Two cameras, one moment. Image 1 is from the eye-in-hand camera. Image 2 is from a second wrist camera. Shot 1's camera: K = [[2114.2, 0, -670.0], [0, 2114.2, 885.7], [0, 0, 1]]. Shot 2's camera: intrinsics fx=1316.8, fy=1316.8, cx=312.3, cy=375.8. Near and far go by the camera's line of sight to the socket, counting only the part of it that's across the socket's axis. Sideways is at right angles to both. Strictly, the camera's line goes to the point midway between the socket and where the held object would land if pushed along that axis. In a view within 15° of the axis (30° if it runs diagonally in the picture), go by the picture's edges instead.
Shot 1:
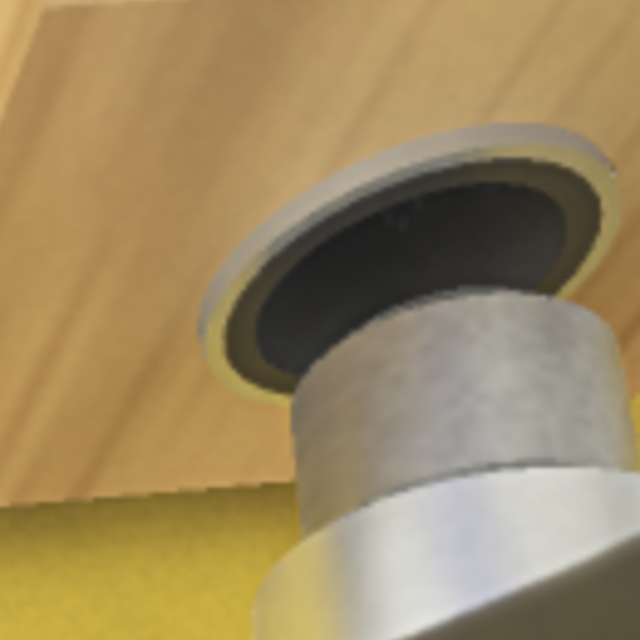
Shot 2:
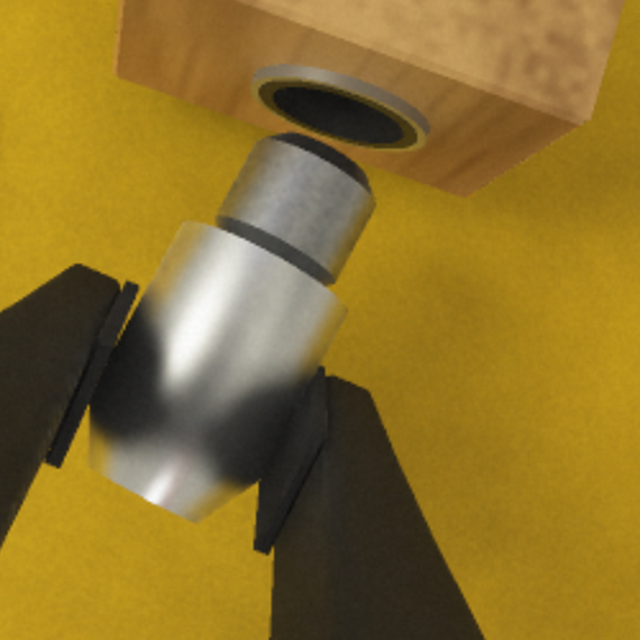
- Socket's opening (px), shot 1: (406, 285)
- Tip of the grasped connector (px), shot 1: (444, 354)
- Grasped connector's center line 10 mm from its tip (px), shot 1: (469, 520)
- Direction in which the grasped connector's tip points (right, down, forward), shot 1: [0.09, -0.91, 0.40]
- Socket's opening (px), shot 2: (337, 115)
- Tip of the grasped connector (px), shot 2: (325, 157)
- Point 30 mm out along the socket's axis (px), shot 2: (258, 374)
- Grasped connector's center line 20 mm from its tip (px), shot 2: (239, 317)
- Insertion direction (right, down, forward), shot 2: [0.29, -0.95, 0.10]
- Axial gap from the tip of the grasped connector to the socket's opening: 5.2 mm
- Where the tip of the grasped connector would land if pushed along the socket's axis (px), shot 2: (338, 113)
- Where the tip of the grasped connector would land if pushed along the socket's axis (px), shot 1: (412, 274)

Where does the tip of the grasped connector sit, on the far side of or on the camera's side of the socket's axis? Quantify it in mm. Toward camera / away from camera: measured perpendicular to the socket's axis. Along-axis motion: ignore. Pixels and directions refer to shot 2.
0.9 mm to the camera's side

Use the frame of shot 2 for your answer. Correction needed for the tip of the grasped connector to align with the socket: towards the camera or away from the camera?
Away
